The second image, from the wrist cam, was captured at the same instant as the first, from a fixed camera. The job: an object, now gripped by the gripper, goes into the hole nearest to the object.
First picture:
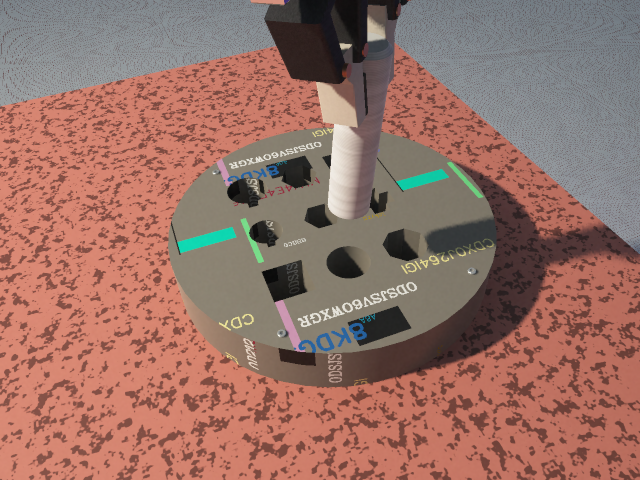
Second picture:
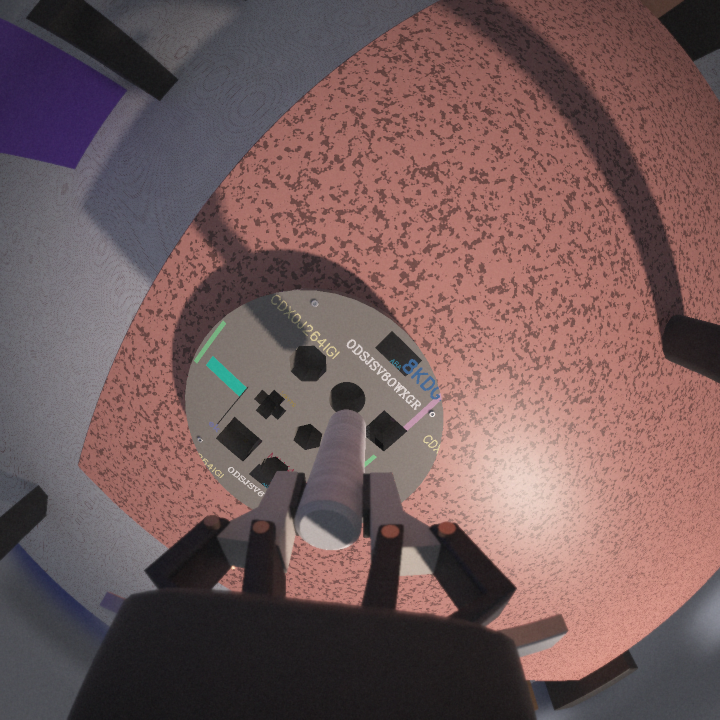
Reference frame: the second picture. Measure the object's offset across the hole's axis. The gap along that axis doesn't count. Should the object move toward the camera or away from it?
away

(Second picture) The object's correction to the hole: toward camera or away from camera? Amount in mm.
Away from camera, 1 mm.

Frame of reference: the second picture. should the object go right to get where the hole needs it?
no

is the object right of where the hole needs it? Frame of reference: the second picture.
yes

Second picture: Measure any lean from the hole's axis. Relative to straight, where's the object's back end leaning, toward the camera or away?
It's leaning toward the camera.

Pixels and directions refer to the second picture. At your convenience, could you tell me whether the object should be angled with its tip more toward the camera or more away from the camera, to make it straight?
Toward

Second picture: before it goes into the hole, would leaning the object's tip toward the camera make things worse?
no
